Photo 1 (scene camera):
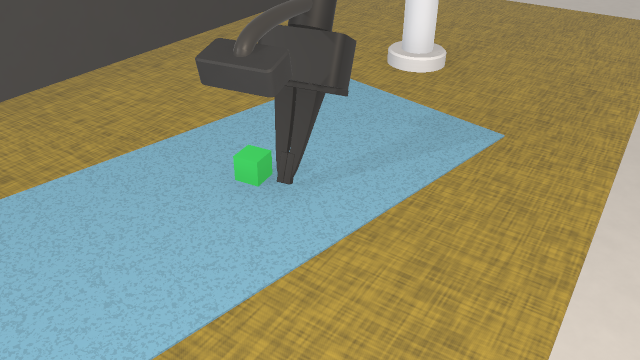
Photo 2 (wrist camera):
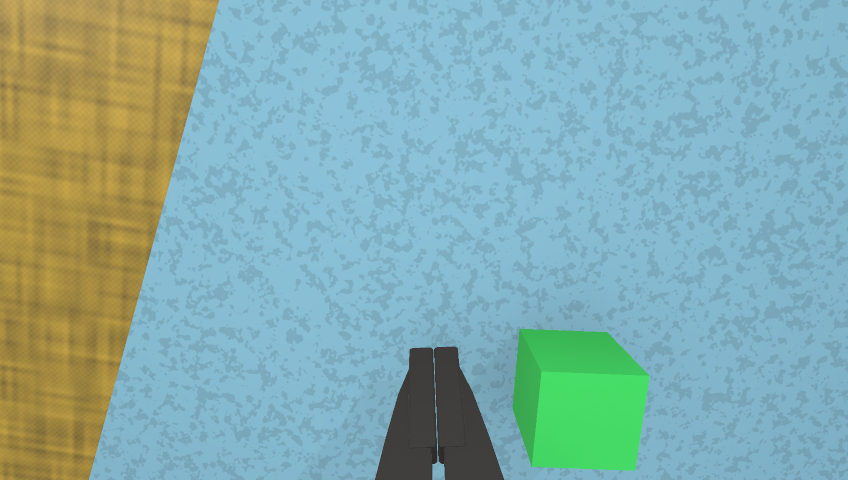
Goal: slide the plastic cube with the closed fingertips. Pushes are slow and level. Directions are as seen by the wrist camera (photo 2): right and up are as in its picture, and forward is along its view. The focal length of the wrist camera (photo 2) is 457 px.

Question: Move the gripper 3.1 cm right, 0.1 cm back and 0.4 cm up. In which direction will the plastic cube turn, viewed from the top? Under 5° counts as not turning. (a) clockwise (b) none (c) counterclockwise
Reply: a
